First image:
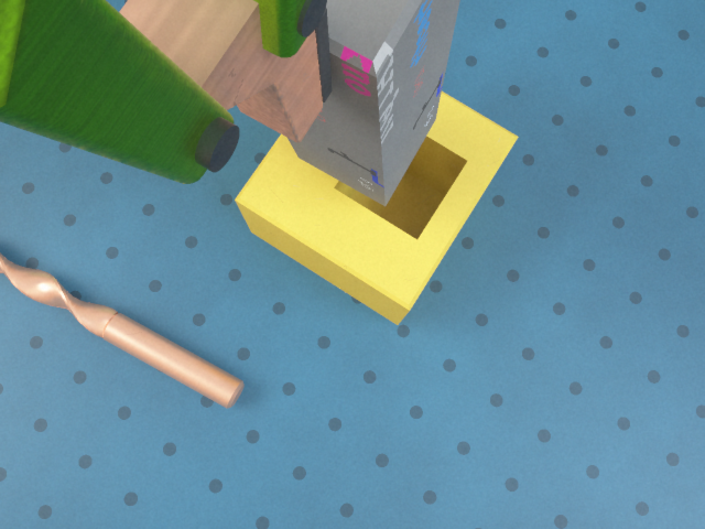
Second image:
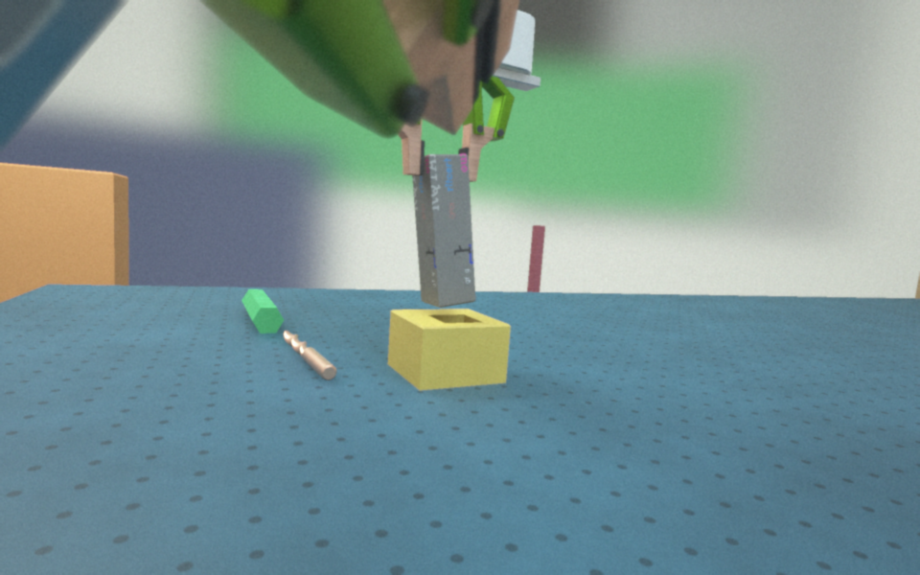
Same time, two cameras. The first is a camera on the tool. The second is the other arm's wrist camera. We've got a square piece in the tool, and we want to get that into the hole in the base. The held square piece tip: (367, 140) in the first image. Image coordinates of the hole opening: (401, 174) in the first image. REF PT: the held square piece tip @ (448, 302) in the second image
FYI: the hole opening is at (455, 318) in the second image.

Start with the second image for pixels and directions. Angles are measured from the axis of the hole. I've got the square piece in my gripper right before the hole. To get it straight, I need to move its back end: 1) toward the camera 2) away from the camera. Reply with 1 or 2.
2

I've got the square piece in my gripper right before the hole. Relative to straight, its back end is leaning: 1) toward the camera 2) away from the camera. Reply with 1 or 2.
1

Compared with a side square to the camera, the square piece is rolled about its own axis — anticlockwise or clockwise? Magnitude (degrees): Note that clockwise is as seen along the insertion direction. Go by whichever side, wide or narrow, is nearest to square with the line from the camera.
Anticlockwise, 27°

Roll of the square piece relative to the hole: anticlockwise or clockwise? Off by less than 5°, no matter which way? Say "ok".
ok

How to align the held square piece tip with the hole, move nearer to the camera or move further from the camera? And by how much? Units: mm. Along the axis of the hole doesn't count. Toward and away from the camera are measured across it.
Nearer, 10.3 mm

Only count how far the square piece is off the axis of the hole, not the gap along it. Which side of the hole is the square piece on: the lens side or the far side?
the far side

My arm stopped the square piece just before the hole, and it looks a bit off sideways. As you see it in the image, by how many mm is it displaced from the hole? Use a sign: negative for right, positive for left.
+5.0 mm
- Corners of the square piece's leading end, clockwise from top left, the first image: (350, 80), (429, 123), (383, 201), (305, 157)
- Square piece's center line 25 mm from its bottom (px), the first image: (362, 108)
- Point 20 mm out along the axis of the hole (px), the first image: (409, 146)
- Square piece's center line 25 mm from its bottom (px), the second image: (445, 263)
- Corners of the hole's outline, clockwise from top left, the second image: (427, 315), (464, 314), (483, 322), (444, 323)
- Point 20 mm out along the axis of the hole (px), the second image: (457, 286)
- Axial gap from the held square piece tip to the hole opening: 8.5 mm
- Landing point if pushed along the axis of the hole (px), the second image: (447, 315)
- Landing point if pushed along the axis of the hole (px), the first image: (365, 152)
